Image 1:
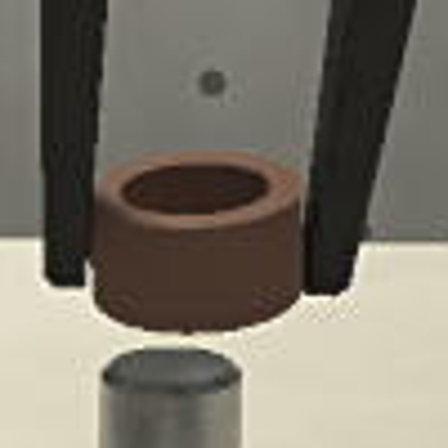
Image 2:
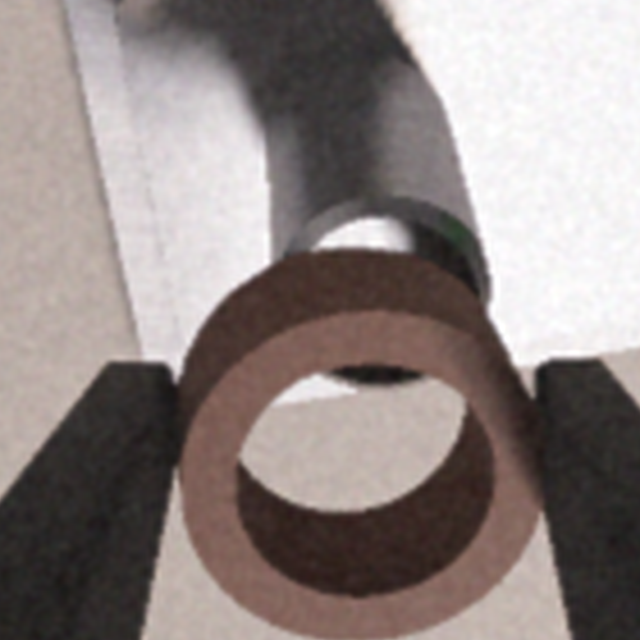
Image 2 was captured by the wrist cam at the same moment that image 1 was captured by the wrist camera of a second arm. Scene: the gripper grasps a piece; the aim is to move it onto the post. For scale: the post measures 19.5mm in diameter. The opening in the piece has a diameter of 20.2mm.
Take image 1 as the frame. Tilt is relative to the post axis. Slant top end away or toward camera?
away
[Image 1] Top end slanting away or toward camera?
toward
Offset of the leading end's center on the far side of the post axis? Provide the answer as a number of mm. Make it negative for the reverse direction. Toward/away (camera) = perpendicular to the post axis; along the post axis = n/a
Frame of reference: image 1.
5.1
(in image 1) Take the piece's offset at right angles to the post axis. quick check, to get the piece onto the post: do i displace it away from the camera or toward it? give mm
toward the camera, 5.1 mm
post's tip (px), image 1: [170, 364]
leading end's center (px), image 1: [197, 293]
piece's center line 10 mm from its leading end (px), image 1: [195, 224]
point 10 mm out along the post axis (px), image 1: [171, 292]
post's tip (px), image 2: [384, 304]
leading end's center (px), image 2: [346, 404]
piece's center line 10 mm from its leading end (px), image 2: [359, 455]
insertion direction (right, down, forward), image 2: [-0.04, -0.42, 0.91]
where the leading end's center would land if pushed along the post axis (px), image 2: [340, 353]
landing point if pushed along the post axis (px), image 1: [196, 353]
